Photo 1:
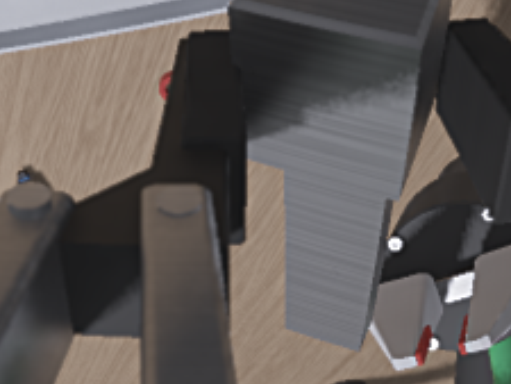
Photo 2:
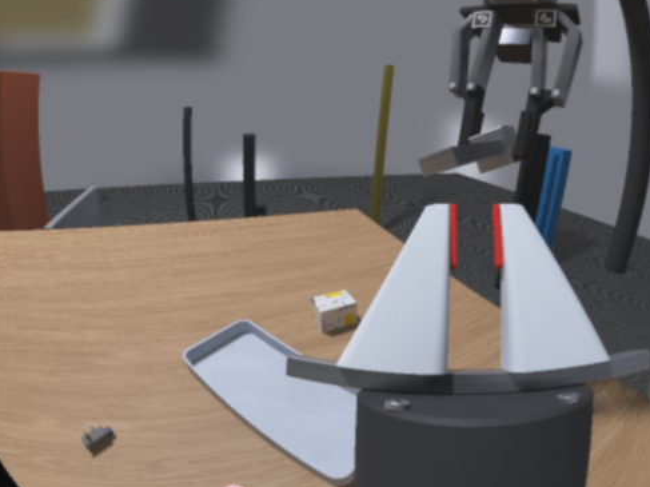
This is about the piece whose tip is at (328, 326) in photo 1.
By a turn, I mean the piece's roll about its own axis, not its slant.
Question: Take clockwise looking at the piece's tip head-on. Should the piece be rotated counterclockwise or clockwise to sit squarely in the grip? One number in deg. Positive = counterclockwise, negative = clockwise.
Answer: -27
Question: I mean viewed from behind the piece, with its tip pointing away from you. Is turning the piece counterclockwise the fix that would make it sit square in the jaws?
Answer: yes
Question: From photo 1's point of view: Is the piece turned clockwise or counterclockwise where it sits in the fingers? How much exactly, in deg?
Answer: 27° clockwise
